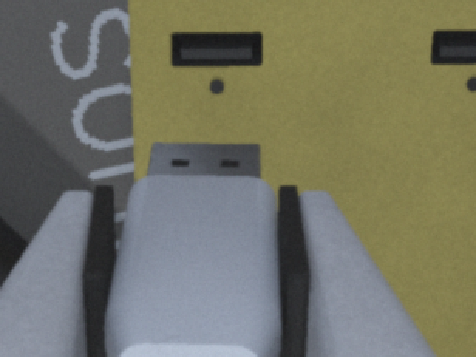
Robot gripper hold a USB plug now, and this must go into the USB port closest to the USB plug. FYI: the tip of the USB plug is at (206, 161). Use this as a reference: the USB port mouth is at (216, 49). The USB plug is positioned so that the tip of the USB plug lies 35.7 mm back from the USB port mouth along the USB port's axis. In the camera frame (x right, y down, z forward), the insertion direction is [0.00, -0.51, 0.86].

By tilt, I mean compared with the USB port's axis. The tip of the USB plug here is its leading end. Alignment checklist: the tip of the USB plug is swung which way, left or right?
right
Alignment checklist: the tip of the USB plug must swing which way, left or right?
left
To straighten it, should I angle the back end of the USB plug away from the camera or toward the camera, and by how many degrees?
Away from the camera, 1.6 degrees
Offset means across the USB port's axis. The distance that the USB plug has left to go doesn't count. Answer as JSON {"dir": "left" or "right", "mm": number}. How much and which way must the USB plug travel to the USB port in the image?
{"dir": "right", "mm": 1.6}
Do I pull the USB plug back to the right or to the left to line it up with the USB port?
right
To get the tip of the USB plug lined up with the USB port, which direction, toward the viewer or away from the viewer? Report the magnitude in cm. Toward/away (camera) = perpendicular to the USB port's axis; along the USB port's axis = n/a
0.05 cm away
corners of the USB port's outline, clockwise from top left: (170, 32), (262, 31), (262, 66), (171, 67)
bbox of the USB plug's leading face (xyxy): [152, 141, 260, 180]
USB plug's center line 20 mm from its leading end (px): (199, 244)
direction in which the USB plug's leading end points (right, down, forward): [0.04, -0.49, 0.87]
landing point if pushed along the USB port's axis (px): (204, 46)
